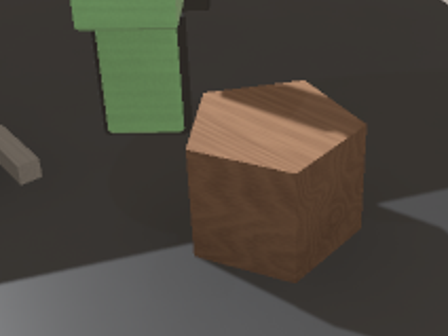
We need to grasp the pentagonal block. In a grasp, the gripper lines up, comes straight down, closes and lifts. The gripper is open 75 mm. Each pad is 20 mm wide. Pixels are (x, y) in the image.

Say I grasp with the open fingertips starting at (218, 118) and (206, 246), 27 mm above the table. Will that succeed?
Yes
